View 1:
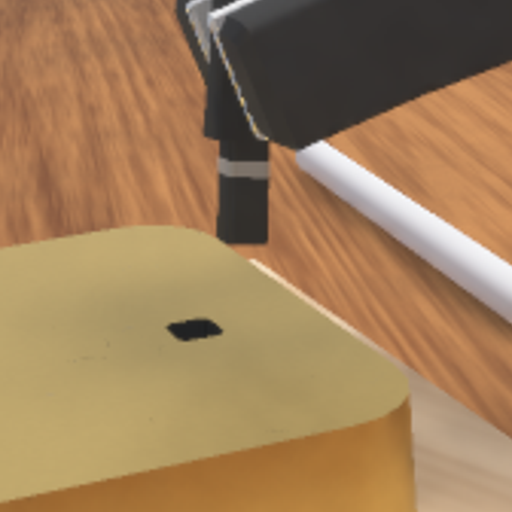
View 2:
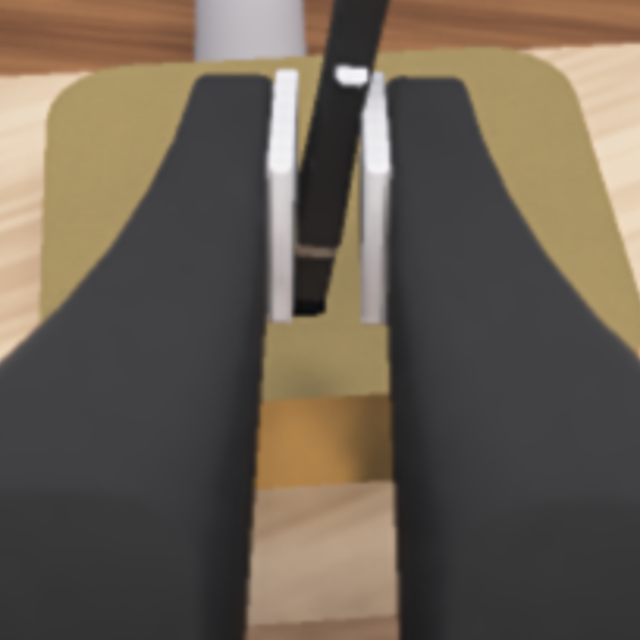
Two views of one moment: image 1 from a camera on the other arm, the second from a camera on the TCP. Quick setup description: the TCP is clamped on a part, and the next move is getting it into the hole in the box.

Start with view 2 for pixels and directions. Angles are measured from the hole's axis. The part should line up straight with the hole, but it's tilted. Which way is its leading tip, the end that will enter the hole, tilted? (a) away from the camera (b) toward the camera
a
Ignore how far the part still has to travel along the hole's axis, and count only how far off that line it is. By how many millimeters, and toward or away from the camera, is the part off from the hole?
5.6 mm toward the camera.
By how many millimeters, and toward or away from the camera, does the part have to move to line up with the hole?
5.6 mm away from the camera.
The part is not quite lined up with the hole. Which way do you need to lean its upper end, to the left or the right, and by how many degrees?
To the left, 7°
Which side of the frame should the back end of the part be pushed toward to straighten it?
Left
